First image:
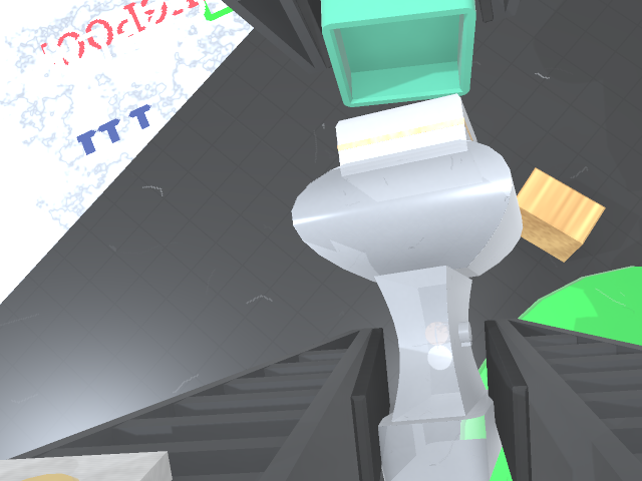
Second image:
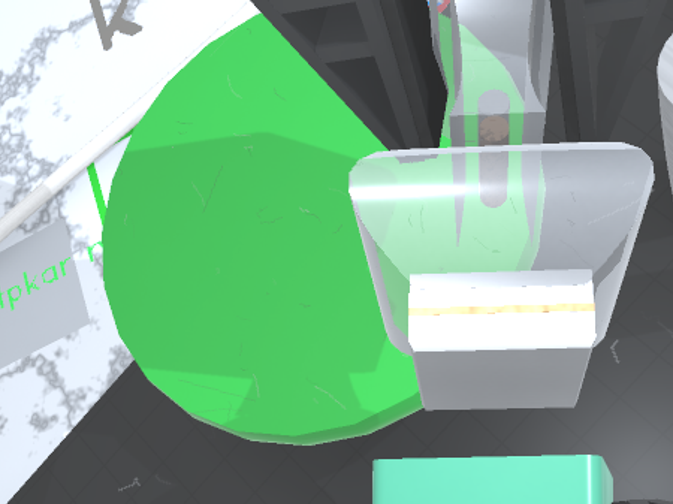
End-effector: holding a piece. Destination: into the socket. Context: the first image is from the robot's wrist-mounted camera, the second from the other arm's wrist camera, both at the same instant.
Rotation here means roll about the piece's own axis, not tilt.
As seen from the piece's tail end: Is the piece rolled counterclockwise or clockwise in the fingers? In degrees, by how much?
11° counterclockwise
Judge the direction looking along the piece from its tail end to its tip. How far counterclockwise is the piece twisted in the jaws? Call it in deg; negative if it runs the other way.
11
